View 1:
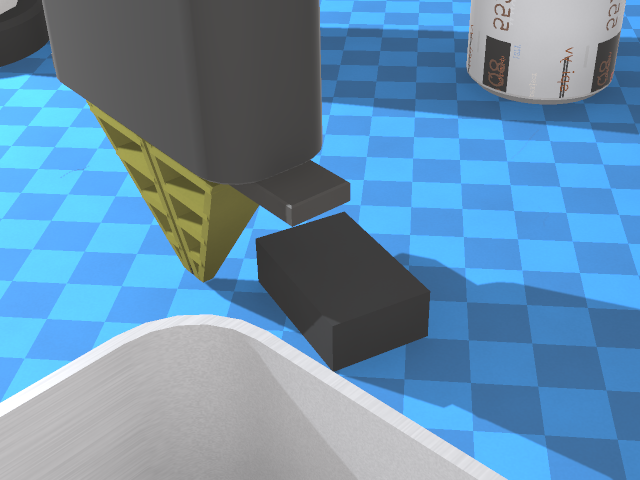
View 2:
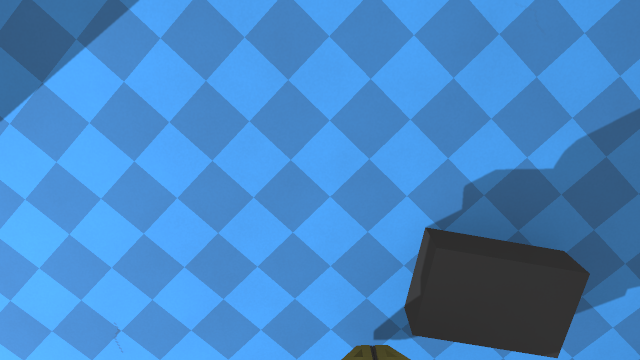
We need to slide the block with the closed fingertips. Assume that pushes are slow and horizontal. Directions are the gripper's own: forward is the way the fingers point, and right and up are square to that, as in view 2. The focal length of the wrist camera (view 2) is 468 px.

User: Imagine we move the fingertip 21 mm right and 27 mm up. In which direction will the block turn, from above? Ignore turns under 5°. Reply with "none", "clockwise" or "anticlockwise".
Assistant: clockwise

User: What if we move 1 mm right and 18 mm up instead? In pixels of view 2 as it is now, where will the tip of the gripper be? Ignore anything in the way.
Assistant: (374, 305)

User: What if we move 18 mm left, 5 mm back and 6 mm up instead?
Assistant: (322, 345)
